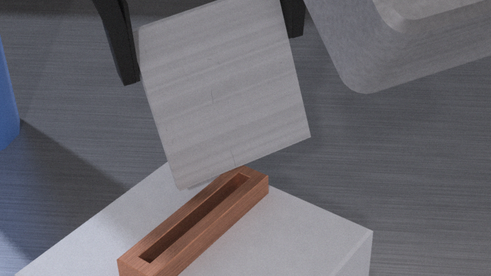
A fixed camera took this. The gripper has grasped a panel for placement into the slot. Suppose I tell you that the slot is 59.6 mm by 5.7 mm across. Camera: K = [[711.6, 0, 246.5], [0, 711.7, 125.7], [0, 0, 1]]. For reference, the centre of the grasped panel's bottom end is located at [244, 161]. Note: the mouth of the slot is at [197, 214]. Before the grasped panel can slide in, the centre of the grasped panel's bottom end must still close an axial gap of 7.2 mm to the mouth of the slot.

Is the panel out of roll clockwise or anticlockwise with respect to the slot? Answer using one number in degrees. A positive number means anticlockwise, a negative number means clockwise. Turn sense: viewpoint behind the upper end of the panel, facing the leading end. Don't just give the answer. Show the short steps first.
Across its leading end, its midline runs from [177, 189] to [308, 135]
Matched to the slot, that would run from [198, 199] to [285, 128]
So it's rolled about 30° clockwise
Final answer: -30

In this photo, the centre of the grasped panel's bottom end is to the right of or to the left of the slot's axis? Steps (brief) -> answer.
Leading end at [244, 161], slot at [197, 214]
Gap along the axis ≈ 7.2 mm
Pushed straight in, it lands at [245, 175]
Its miss has a component of 49.5 px to the right
Scale that way ≈ 2.53 px/mm
Offset = 49.5 / 2.53 = 19.6 mm
Final answer: right

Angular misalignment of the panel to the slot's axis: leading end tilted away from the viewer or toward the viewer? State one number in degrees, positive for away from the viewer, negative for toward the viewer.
-11

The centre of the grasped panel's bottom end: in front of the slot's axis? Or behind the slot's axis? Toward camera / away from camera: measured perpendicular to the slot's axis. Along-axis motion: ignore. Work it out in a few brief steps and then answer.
Leading end at [244, 161], slot at [197, 214]
Gap along the axis ≈ 7.2 mm
Pushed straight in, it lands at [245, 175]
Its miss has a component of 35.7 px away from the viewer
Scale that way ≈ 1.61 px/mm
Offset = 35.7 / 1.61 = 22.2 mm
Final answer: behind

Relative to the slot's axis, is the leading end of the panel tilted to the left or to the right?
right

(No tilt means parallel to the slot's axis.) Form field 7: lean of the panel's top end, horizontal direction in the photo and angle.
Left, 12°
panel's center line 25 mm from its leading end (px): [229, 105]
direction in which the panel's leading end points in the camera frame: [0.24, 0.89, 0.40]
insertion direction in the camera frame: [0.02, 0.83, 0.56]
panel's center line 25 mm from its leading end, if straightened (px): [243, 109]
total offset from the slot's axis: 29.5 mm
